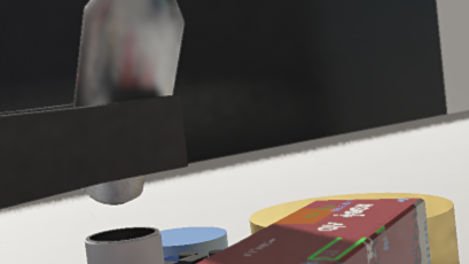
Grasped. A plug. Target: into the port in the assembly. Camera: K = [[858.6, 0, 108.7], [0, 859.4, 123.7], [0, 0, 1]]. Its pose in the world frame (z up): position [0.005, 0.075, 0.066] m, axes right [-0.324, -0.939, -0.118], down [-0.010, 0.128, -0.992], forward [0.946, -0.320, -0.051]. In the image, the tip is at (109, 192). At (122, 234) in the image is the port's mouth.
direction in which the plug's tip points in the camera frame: [-0.12, 0.88, 0.47]
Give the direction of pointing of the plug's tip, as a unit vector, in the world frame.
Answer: [0.47, 0.07, -0.88]
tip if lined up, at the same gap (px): (117, 190)
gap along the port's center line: 11.0 mm
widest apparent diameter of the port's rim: 66 px
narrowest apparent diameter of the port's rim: 12 px
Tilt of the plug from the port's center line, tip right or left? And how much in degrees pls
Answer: left, 12°
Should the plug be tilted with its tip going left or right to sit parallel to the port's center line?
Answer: right
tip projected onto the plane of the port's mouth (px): (115, 237)
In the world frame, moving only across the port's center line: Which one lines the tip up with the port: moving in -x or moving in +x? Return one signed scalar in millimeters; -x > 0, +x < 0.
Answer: -2.1
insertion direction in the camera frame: [0.12, 0.99, 0.05]
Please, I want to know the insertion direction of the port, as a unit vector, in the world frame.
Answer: [0.00, 0.00, -1.00]
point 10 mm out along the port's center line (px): (117, 194)
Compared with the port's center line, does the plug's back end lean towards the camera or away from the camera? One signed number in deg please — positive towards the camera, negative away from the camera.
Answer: 26
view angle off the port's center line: 80°
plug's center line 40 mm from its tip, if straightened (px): (90, 27)
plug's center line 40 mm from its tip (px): (130, 40)
